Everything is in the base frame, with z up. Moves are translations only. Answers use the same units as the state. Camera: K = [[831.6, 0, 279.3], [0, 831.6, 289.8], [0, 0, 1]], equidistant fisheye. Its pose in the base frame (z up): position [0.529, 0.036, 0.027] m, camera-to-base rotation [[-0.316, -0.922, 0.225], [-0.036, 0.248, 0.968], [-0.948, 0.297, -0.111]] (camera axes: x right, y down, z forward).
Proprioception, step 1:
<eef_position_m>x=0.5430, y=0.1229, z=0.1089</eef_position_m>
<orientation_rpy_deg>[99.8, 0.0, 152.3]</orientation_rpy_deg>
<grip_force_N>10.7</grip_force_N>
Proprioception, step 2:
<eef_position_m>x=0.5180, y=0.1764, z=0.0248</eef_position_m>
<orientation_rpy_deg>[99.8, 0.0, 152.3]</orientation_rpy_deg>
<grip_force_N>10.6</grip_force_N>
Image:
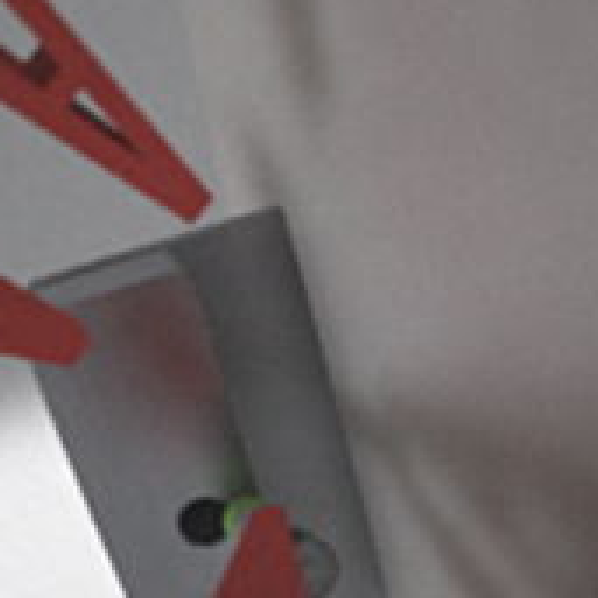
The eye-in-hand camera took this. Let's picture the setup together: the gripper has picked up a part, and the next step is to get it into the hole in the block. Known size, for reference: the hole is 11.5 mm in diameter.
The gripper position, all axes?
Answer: x=0.5180, y=0.1764, z=0.0248

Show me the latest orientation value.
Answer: [99.8, 0.0, 152.3]

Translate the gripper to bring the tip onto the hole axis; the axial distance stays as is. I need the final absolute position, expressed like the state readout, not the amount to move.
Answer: x=0.5182, y=0.1763, z=0.0337

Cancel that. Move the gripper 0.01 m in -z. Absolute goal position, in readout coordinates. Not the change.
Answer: x=0.5180, y=0.1764, z=0.0148
